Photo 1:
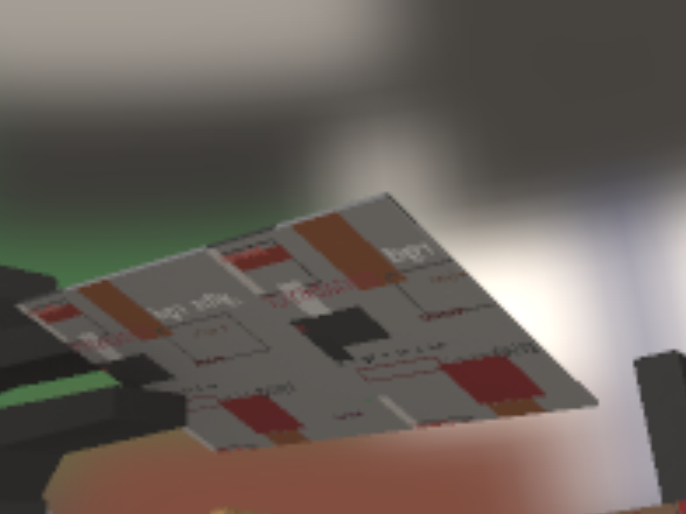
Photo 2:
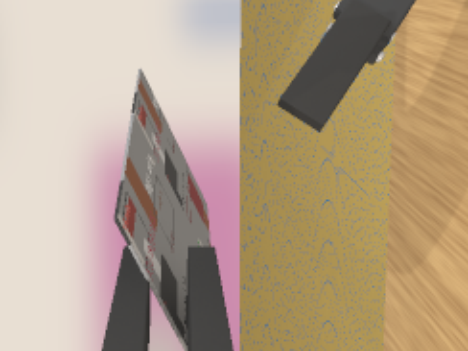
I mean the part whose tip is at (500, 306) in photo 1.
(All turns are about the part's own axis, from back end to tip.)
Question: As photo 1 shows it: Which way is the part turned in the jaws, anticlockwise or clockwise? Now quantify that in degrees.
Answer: Clockwise, 25°
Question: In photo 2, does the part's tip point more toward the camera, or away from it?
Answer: Away
